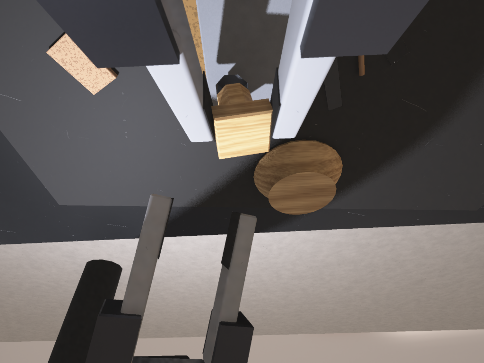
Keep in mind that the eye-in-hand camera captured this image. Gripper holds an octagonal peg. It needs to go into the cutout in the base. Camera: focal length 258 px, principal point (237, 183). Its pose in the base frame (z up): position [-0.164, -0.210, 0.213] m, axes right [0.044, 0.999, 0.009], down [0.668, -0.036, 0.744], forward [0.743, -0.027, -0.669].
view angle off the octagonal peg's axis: 36°
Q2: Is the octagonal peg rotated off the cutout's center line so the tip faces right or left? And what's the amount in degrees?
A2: left, 10°
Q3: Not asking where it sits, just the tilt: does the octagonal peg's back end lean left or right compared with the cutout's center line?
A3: right
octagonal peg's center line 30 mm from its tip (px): (242, 130)
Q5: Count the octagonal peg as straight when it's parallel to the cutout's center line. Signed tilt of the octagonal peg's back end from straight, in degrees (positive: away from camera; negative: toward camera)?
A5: +5°
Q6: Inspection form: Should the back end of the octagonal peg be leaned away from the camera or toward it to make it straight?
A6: The back end should be leaned 5° toward the camera.
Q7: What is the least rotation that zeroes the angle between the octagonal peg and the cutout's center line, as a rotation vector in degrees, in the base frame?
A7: [9, -6, 0]
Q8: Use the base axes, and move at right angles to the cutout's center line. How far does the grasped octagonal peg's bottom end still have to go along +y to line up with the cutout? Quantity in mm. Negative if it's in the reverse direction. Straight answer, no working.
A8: -0.8
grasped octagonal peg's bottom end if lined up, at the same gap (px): (232, 98)
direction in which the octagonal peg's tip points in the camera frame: [-0.17, -0.79, 0.59]
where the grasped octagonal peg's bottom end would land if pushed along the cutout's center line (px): (233, 89)
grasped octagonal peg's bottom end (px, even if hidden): (233, 97)
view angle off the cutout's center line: 28°
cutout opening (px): (232, 90)
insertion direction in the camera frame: [-0.01, -0.74, 0.67]
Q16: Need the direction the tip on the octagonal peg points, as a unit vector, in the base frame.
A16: [-0.10, -0.16, -0.98]
